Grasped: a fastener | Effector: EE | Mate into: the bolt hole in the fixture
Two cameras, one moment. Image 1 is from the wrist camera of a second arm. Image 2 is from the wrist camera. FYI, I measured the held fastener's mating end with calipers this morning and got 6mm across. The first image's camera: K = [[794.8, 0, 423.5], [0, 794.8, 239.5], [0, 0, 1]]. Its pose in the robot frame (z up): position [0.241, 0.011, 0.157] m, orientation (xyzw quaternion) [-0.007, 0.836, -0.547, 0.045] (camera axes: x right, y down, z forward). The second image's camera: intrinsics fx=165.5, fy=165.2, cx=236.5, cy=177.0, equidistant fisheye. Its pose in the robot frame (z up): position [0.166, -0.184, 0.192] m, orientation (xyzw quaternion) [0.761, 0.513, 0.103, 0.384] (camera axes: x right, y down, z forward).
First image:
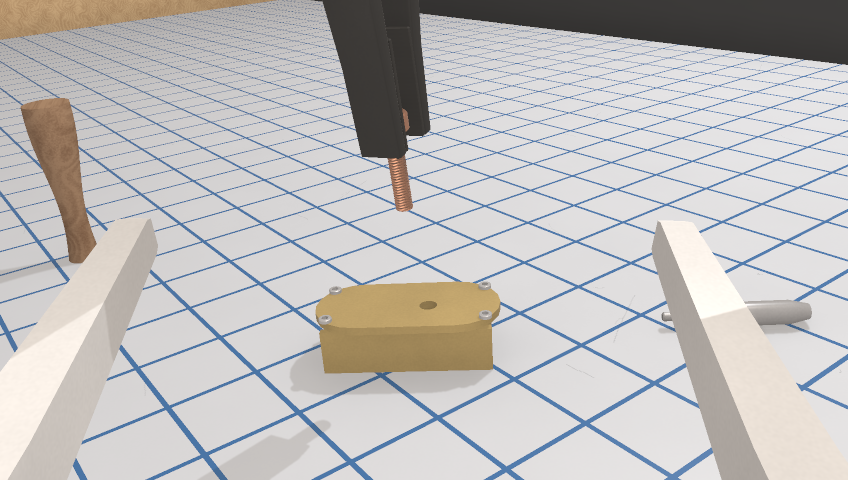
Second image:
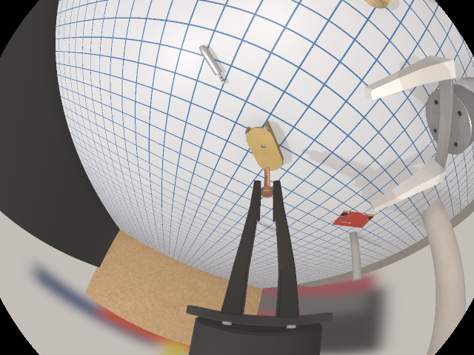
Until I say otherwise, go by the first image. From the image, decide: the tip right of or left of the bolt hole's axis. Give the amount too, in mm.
5.6 mm left

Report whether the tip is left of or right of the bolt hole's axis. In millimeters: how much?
5.6 mm left

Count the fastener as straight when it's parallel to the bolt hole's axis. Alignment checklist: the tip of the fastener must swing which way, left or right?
left

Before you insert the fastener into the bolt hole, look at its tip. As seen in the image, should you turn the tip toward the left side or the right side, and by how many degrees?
The left side, 4 degrees

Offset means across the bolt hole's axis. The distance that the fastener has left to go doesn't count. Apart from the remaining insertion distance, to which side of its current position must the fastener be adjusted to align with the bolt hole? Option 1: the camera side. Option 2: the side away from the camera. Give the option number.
2

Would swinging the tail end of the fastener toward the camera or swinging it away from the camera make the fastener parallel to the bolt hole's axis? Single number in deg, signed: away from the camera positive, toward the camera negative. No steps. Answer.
5

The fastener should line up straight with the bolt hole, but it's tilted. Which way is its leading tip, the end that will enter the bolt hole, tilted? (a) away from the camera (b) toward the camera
a

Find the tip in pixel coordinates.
[404, 208]

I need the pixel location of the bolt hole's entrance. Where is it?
[428, 305]

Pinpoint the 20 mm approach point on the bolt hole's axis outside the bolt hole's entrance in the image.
[424, 255]

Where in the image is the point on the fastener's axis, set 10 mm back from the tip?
[400, 181]

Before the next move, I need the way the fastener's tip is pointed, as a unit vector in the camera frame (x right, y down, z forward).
[0.13, 0.87, 0.48]

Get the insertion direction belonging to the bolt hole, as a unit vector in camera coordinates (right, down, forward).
[0.07, 0.91, 0.40]

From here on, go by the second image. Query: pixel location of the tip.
[267, 169]

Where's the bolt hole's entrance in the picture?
[263, 145]

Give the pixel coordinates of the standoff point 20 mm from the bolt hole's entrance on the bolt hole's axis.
[261, 155]

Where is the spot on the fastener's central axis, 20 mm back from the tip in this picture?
[267, 183]

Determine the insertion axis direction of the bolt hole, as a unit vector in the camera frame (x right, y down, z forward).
[0.24, -0.69, 0.68]

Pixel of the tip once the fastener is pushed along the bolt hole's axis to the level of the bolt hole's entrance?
[270, 147]

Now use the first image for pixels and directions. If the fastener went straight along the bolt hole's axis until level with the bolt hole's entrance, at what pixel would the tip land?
[413, 315]

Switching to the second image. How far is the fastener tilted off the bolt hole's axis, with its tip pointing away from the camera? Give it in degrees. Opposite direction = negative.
0
